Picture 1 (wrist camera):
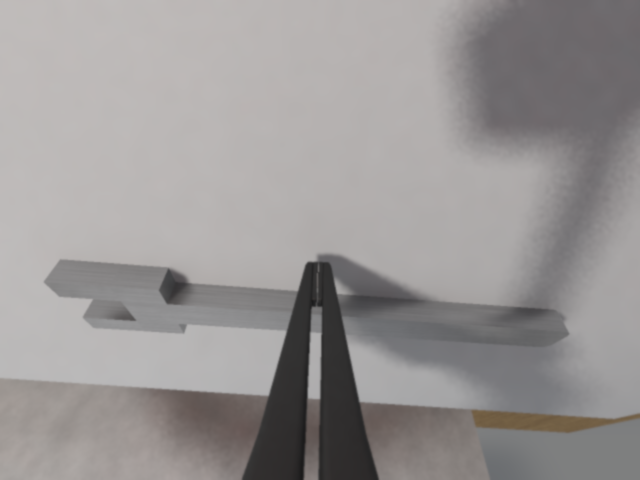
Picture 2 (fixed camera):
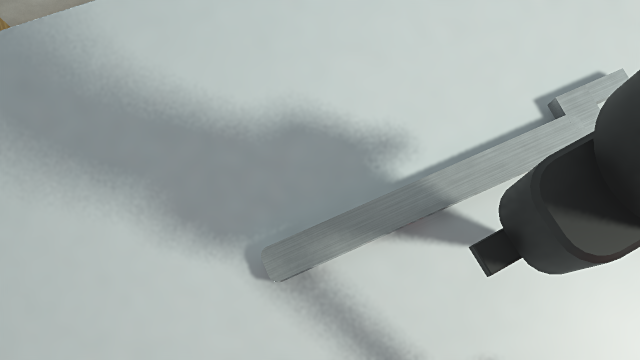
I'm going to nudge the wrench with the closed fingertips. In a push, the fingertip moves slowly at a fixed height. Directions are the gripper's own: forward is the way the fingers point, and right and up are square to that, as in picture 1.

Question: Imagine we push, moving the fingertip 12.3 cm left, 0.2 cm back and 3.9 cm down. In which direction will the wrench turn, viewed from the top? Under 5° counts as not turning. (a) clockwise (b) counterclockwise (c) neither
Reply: b

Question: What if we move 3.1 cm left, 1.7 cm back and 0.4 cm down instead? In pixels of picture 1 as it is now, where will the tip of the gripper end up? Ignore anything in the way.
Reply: (239, 303)

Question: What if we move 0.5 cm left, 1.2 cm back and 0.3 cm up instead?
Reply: (303, 287)

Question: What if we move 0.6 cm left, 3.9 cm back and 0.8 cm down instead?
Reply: (299, 367)

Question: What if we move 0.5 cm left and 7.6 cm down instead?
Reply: (307, 333)

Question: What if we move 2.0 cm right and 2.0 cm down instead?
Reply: (358, 289)
